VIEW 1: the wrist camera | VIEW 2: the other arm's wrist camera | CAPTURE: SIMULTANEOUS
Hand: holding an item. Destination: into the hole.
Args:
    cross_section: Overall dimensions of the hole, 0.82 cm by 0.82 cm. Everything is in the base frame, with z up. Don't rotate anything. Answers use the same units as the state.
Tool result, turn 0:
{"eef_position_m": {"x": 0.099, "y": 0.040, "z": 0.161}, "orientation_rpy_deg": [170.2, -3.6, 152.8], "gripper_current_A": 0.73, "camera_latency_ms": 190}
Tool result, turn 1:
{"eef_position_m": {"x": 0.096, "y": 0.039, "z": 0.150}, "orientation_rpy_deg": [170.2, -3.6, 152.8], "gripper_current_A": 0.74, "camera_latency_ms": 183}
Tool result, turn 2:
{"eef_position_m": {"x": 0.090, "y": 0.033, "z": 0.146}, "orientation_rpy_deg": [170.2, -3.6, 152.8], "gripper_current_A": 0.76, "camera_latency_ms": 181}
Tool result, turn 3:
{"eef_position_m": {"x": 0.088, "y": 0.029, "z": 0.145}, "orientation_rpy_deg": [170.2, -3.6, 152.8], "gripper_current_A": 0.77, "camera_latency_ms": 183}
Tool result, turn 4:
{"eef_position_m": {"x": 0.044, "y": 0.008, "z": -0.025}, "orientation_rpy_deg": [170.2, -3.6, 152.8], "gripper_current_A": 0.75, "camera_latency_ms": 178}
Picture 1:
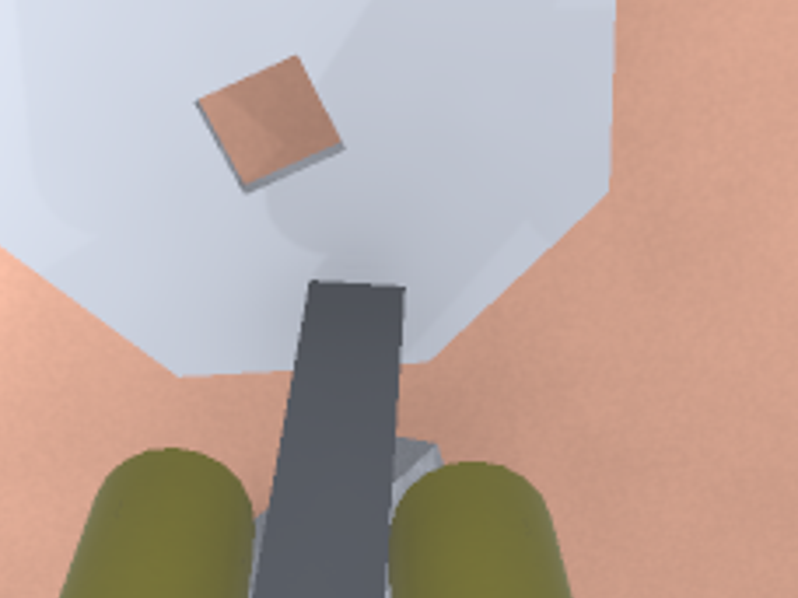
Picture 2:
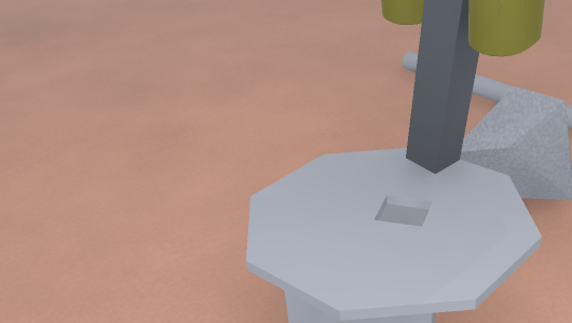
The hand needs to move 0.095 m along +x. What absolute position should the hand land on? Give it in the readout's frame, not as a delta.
{"x": 0.139, "y": 0.008, "z": -0.025}
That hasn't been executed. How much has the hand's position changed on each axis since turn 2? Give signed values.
{"x": -0.046, "y": -0.025, "z": -0.171}
